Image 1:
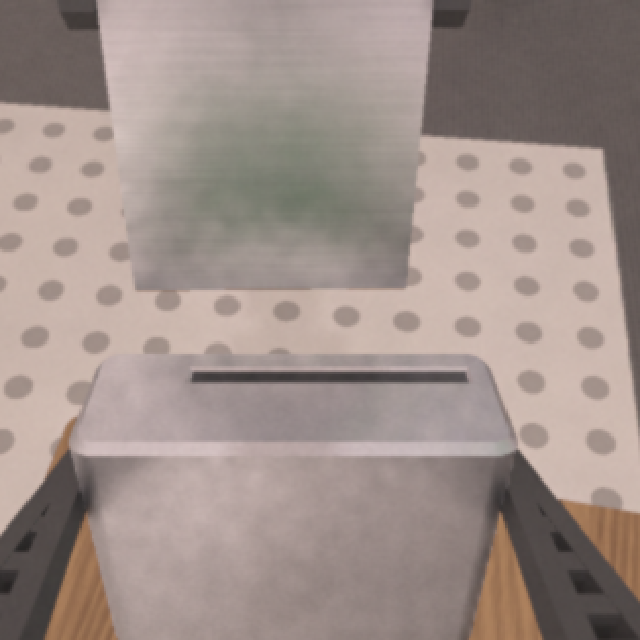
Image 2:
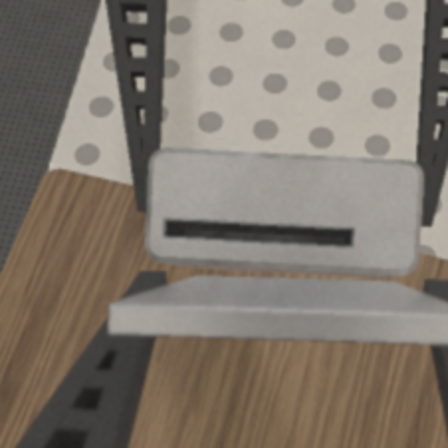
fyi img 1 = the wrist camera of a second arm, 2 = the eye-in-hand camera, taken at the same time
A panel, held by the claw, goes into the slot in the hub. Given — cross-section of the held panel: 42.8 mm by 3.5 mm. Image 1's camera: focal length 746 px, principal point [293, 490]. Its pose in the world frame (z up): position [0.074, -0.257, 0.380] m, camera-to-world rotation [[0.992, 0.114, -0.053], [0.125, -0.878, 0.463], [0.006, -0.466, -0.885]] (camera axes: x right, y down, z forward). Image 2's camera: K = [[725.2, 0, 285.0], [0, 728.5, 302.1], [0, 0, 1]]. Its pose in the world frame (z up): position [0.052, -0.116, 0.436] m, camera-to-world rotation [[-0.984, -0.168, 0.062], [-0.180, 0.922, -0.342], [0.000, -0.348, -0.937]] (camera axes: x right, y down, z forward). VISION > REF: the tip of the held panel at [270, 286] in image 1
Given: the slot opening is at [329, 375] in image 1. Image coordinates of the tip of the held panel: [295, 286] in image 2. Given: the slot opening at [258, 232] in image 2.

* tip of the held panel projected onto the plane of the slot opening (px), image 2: [295, 286]

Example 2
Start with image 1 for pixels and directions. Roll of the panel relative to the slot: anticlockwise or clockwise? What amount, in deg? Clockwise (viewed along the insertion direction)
anticlockwise, 1°
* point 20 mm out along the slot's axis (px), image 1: [333, 250]
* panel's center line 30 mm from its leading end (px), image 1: [266, 72]
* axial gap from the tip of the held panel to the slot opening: 9 mm

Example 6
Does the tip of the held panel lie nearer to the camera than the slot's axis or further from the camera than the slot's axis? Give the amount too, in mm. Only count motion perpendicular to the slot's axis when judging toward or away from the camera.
further, 12 mm

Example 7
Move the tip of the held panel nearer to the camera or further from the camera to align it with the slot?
nearer
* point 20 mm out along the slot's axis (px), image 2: [253, 225]
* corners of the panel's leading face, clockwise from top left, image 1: [138, 283], [402, 281], [405, 289], [134, 291]

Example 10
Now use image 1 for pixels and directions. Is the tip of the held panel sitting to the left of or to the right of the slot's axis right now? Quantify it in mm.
left, 9 mm

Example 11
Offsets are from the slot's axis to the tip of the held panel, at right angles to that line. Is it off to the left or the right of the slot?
left
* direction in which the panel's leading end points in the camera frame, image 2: [0.02, -0.08, 1.00]
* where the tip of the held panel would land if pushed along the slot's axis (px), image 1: [271, 337]
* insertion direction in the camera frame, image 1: [0.00, 0.76, 0.65]

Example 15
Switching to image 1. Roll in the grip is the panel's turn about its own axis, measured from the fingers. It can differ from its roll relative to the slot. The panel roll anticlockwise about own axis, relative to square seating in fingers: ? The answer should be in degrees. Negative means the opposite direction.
0
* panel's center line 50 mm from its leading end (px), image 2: [294, 306]

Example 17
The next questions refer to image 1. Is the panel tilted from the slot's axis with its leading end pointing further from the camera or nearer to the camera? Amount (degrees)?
nearer, 4°

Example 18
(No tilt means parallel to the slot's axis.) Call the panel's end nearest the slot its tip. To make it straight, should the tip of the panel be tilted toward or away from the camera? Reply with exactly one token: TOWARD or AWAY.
AWAY
